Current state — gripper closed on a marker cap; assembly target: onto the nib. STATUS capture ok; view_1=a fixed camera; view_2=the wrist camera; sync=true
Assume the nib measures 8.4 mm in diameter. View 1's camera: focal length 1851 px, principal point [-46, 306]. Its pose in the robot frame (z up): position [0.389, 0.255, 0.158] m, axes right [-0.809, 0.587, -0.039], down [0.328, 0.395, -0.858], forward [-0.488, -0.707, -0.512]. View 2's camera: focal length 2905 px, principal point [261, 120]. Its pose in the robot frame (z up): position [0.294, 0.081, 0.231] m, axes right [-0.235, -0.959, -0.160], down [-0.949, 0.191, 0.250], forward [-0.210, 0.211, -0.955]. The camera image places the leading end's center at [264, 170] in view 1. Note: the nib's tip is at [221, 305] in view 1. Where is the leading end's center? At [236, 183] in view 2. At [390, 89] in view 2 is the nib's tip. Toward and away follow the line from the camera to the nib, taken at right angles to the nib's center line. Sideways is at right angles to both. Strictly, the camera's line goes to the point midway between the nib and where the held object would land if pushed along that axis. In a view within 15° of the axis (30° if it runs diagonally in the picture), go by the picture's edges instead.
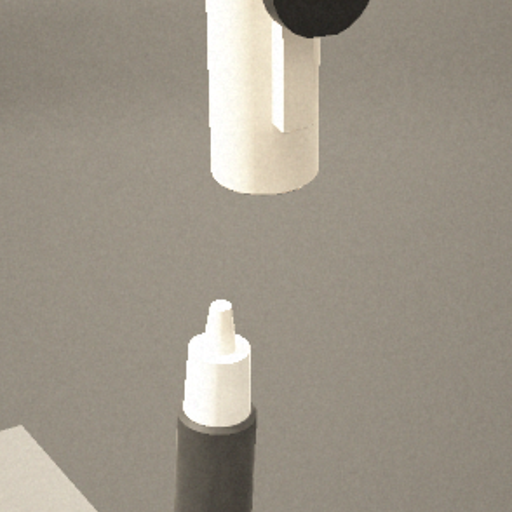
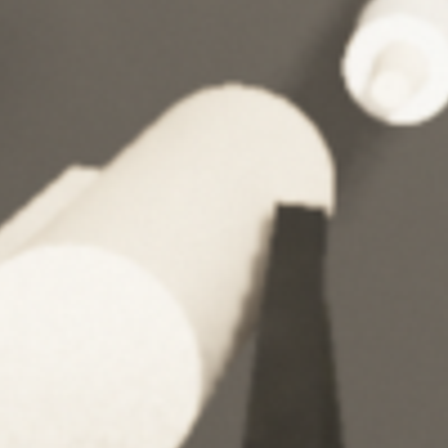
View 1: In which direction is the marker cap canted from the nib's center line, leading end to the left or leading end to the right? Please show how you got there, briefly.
Leading end at [264, 170]
10 mm back along its center line: [263, 91]
If it were straight, that would be at [269, 89]
The difference has a component of 5.1 px to the left
At about 9.14 px/mm, that's 5.1 / 9.14 = 0.6 mm
Its rear end leans asin(0.6 / 10) = 3° that way, so its leading end points to the right
Answer: Right
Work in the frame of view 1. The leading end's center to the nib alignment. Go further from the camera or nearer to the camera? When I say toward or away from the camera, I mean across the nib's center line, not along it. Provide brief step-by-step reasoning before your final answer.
View 1: leading end at [264, 170], nib at [221, 305]
View 2: leading end at [236, 183], nib at [390, 89]
Let g be the gap along the axis, d the offset away from view 1's camera, and s the offset to the right in view 1
s ≈ 4.4 mm
In view 1 it looks 15.5 mm out along the axis: 0.86 g + 0.51 d - 0.01 s = 15.5
In view 2 it looks -6.0 mm across the axis (right is positive): 0.99 d - 0.11 s = -6.0
Solving: g = 21.4 mm, d = -5.6 mm
Answer: Further
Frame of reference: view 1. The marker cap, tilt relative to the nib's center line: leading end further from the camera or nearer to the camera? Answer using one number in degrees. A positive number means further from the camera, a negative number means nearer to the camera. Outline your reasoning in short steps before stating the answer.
If it were straight, the marker cap would be seen about 63° from end-on
It's seen about 61° from end-on
Its rear end leans 63 - 61 = 2° nearer to the camera, so its leading end points further from the camera
Answer: 2
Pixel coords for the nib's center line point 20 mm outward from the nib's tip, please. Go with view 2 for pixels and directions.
[352, 168]
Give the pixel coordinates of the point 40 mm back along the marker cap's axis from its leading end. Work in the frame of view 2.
[90, 351]
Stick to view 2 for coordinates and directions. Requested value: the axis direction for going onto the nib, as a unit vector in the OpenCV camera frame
[0.16, -0.25, 0.95]
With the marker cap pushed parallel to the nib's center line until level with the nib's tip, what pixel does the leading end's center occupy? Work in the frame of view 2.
[289, 98]
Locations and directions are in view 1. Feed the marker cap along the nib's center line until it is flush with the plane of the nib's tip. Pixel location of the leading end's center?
[256, 330]
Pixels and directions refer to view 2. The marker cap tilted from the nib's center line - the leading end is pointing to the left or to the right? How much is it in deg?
Right, 2 degrees
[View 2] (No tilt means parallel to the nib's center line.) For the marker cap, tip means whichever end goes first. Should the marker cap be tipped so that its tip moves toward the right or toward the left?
Its tip should move toward the left.
